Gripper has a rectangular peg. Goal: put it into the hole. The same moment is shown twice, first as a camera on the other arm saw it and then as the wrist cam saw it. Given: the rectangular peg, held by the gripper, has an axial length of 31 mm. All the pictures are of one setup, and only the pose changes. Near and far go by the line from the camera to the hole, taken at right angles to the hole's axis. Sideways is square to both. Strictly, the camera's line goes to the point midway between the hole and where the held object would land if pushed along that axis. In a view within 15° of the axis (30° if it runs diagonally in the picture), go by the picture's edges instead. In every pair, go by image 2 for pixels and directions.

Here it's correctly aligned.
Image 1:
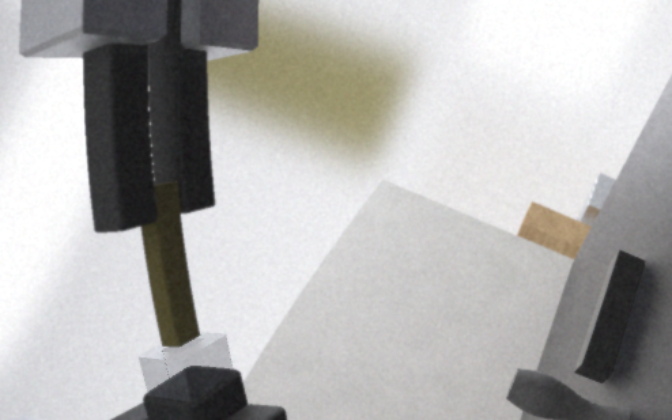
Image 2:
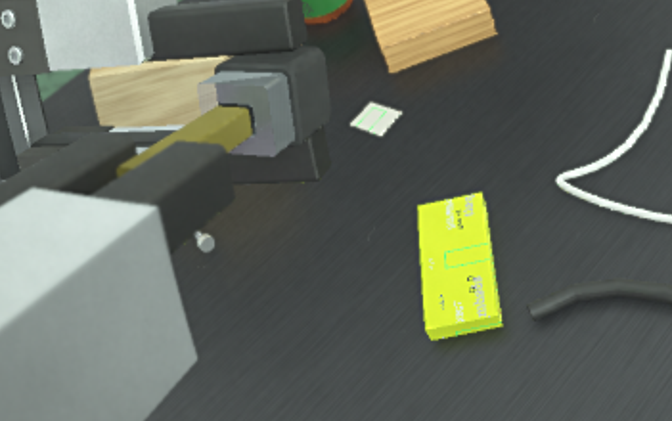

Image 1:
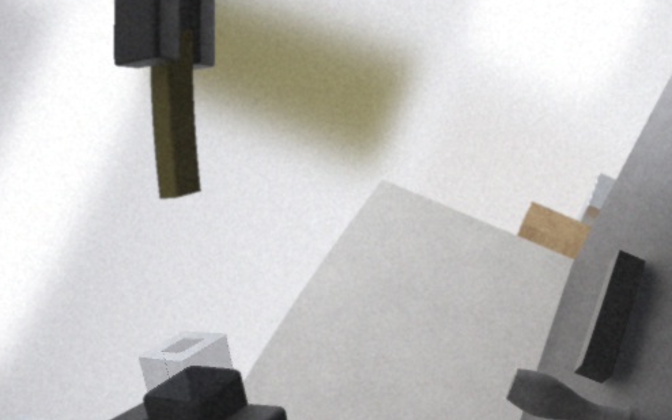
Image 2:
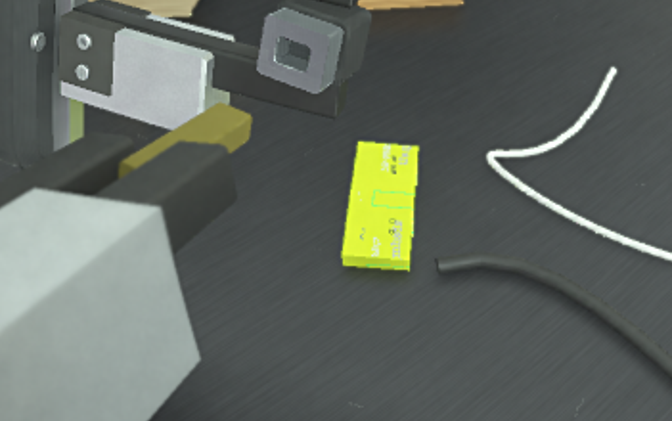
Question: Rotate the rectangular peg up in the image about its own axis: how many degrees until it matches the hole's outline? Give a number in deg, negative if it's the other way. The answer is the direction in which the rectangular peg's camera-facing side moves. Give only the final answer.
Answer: 0.0

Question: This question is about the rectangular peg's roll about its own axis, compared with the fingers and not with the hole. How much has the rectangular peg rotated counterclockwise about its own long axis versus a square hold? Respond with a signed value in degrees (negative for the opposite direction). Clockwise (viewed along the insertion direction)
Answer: -18.4

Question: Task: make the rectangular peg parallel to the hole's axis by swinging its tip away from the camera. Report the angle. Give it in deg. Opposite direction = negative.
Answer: +2.0

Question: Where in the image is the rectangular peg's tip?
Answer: (232, 121)

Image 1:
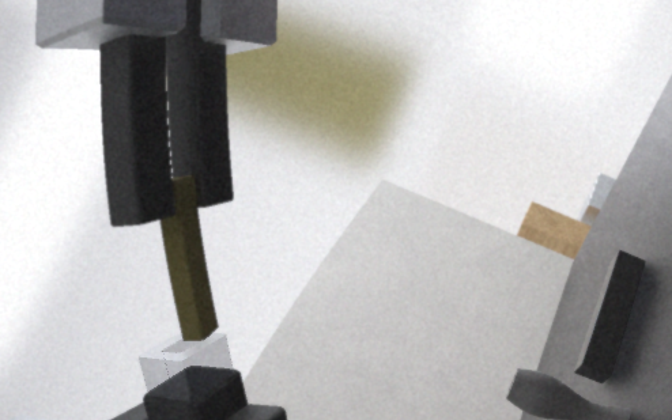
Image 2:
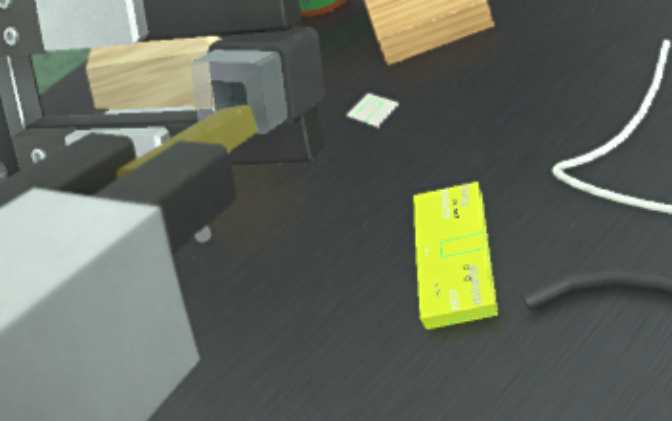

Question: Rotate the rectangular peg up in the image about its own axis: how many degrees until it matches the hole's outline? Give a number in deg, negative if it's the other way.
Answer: -11.2

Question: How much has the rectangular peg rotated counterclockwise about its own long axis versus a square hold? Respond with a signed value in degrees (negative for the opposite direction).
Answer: +11.3

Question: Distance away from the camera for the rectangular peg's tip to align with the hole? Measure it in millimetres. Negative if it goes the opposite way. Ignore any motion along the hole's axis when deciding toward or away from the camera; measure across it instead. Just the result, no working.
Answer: 0

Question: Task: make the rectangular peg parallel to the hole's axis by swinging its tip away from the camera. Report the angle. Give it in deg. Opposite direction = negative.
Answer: +2.2

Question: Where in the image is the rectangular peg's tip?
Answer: (237, 121)
